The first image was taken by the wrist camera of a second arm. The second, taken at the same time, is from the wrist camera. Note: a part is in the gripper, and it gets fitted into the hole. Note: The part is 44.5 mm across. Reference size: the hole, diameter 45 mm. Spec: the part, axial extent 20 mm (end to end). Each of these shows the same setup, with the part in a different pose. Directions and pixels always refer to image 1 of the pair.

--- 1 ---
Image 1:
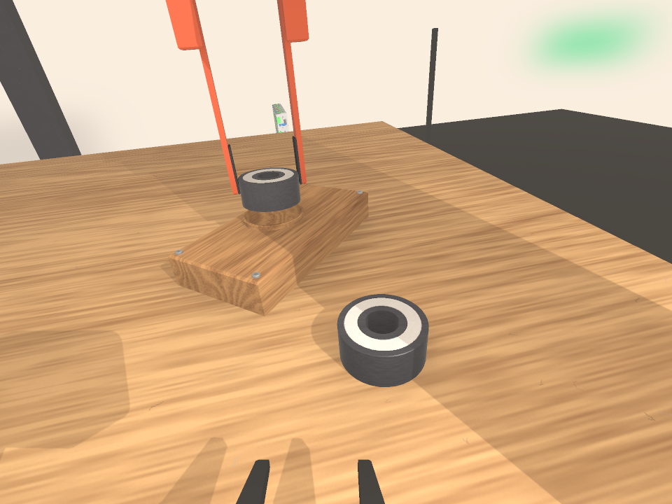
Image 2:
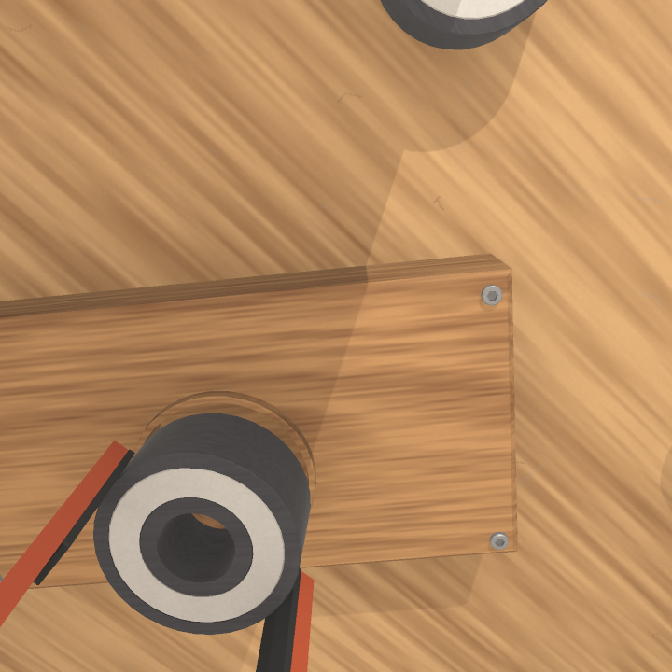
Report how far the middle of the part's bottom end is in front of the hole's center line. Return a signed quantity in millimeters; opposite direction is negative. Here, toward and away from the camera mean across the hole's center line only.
2
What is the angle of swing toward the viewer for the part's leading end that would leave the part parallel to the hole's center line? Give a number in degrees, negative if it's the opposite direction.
-2
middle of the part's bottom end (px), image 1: (271, 201)
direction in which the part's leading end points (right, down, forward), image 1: [0.04, 0.88, 0.48]
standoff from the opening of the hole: 11 mm

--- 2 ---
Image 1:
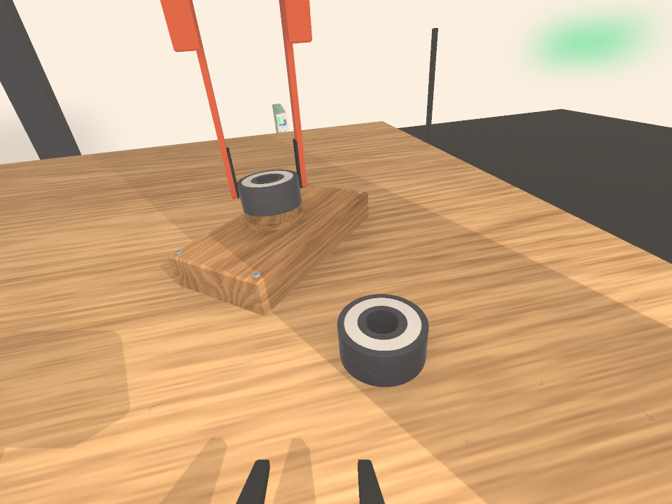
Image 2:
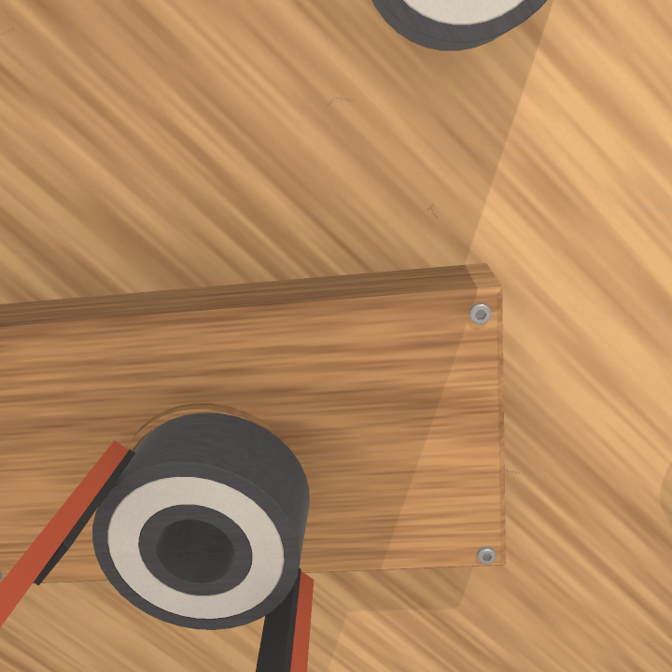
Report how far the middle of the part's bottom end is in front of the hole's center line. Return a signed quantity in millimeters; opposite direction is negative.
9
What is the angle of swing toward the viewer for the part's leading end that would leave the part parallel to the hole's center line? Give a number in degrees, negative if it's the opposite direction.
-1
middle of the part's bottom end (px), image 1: (272, 204)
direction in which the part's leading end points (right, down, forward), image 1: [0.10, 0.87, 0.49]
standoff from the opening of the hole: 10 mm

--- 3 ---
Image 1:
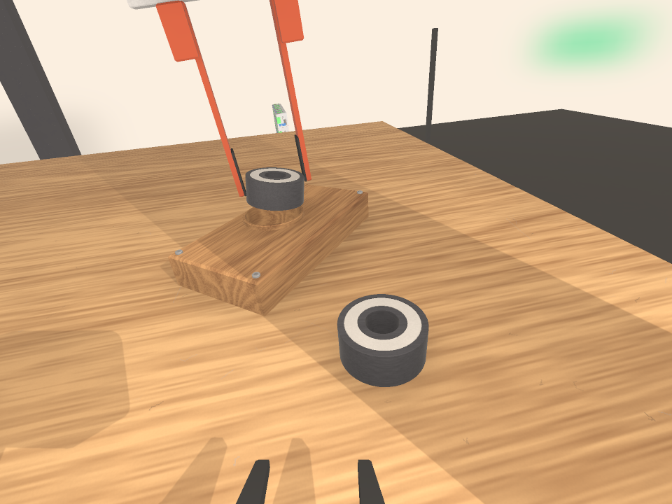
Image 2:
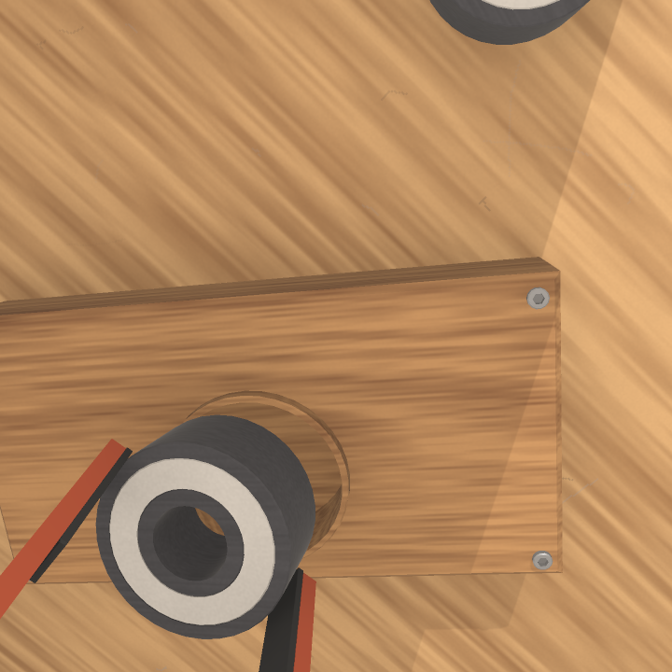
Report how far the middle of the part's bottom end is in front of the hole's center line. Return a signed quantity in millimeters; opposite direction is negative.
-4
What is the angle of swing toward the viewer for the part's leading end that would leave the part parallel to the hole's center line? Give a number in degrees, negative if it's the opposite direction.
0
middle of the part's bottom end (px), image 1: (275, 200)
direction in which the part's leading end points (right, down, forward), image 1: [-0.08, 0.88, 0.47]
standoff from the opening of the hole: 9 mm
